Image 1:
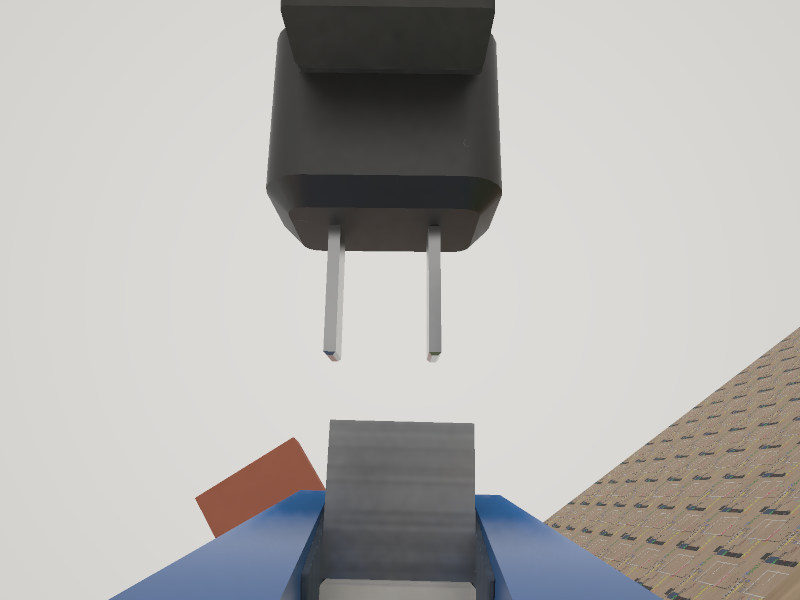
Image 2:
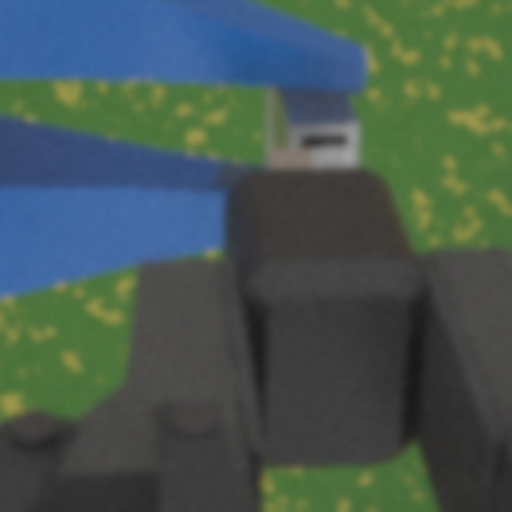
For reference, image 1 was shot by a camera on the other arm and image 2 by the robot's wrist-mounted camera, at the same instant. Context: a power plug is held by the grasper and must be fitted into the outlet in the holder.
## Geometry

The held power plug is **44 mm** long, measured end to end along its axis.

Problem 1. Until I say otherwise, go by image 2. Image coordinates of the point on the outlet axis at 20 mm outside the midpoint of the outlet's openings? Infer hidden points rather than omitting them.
(347, 253)

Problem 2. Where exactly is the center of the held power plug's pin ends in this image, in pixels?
(286, 191)

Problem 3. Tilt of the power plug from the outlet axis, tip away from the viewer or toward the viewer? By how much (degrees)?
1° away

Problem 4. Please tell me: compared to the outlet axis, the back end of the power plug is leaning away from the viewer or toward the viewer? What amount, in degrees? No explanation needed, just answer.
1° toward

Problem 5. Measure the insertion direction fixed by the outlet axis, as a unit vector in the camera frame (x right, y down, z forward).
[-0.04, -0.48, 0.88]

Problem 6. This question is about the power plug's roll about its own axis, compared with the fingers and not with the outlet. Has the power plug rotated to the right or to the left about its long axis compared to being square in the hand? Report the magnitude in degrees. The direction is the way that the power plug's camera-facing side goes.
0°

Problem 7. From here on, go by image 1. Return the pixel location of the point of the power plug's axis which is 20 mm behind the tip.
(385, 210)

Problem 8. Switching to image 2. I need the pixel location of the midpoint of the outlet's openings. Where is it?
(322, 179)

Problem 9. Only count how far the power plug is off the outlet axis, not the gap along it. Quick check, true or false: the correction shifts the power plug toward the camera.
False

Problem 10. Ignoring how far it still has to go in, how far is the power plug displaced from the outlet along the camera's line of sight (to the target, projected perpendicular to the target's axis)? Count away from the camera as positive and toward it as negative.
-4.3 mm

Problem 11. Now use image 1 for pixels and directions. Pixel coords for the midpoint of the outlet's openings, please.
(402, 423)

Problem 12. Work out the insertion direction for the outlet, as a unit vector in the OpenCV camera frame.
[-0.02, 0.96, -0.27]

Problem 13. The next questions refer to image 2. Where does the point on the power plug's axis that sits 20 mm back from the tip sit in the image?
(305, 268)

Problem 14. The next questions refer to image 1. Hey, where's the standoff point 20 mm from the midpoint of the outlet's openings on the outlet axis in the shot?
(405, 280)

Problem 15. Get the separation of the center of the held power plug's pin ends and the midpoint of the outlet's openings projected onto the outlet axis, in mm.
7.5

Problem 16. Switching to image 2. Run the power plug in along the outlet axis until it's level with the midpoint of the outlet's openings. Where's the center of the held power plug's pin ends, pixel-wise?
(278, 165)

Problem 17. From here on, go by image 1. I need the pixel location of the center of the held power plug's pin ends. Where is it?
(383, 358)

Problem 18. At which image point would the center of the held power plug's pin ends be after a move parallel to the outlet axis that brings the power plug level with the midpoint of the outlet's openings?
(380, 420)
